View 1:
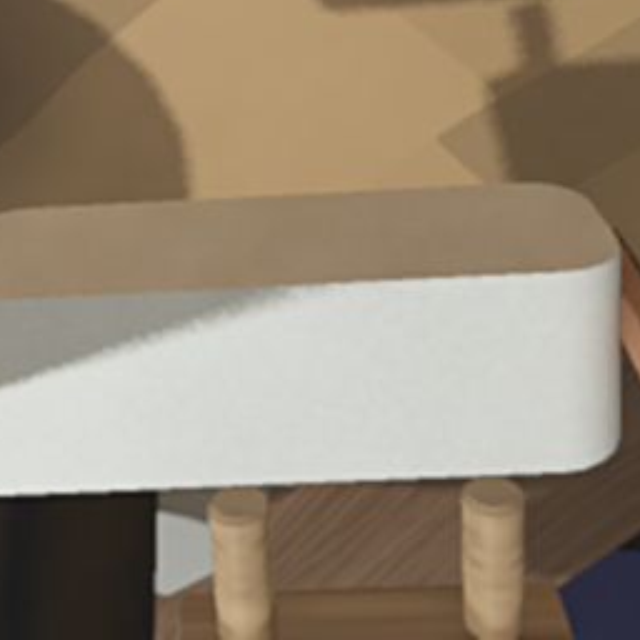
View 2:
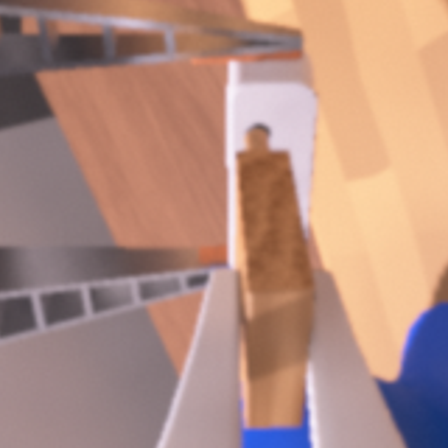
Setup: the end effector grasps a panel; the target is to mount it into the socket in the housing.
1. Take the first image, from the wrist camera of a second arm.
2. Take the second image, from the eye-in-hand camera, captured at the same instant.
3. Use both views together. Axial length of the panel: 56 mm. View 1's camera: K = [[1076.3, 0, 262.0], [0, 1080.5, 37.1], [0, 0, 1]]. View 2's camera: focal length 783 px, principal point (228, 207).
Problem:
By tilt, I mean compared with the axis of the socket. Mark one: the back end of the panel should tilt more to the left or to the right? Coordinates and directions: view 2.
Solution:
left
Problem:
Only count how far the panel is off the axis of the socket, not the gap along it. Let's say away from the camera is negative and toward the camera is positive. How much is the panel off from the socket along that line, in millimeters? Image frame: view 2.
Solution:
+3.0 mm
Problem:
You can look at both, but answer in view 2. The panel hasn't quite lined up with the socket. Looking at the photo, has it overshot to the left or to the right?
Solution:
It has overshot to the left.
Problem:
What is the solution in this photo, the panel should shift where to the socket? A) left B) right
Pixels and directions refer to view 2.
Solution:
B
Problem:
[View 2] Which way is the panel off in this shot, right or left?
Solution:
It's off to the left.
